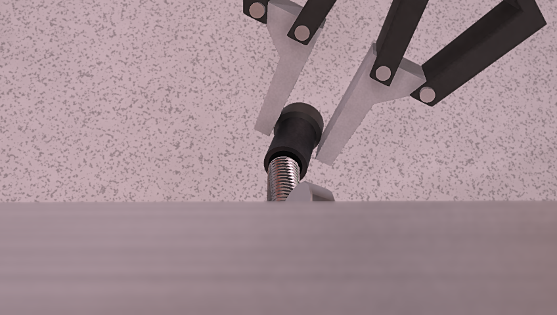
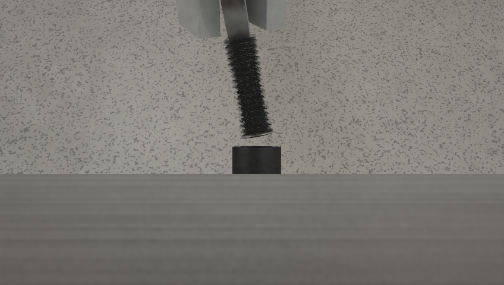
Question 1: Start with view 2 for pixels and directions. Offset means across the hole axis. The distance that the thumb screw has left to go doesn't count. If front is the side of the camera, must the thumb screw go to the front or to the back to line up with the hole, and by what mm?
To the back, 0.8 mm.
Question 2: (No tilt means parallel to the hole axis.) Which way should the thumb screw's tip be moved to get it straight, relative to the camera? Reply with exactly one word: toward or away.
toward
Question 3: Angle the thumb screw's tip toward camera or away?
toward
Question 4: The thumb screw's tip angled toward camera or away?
away
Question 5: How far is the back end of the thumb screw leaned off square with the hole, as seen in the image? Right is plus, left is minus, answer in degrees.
-10.4°
